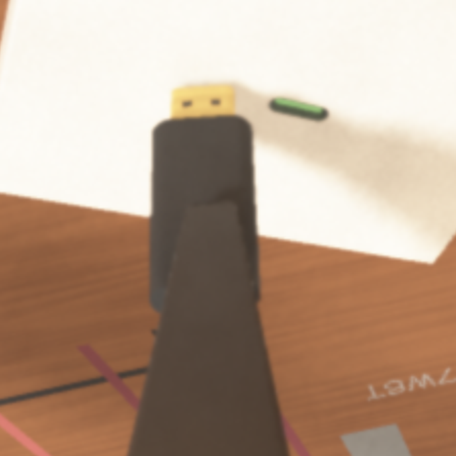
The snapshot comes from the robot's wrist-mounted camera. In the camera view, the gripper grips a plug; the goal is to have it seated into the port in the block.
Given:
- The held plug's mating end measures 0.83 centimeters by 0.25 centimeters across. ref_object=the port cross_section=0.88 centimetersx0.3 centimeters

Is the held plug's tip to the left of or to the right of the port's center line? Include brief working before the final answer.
Tip at [202, 91], port at [299, 109]
Gap along the axis ≈ 1.3 mm
Pushed straight in, it lands at [202, 84]
Its miss has a component of 94.9 px to the left
Scale that way ≈ 7.49 px/mm
Offset = 94.9 / 7.49 = 12.7 mm
Answer: Left

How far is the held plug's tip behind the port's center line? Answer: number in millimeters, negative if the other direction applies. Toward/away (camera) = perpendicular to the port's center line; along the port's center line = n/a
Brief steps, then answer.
Tip at [202, 91], port at [299, 109]
Gap along the axis ≈ 1.3 mm
Pushed straight in, it lands at [202, 84]
Its miss has a component of 29.7 px toward the viewer
Scale that way ≈ 5.32 px/mm
Offset = 29.7 / 5.32 = 5.6 mm
Answer: -5.6

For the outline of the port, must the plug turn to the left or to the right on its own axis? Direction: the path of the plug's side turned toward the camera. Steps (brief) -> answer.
Across its tip, its midline runs from [170, 93] to [234, 89]
Matched to the port, that would run from [171, 84] to [232, 98]
So it's rolled about 23° to the left
Answer: Right

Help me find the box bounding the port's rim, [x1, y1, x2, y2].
[268, 97, 329, 121]

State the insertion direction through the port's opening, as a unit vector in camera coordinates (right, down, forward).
[-0.15, -0.81, 0.57]

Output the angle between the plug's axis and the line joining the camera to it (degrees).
45 degrees

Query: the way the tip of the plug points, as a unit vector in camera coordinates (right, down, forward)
[-0.13, -0.82, 0.56]

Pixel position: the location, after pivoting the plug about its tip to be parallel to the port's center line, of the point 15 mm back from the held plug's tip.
[205, 178]
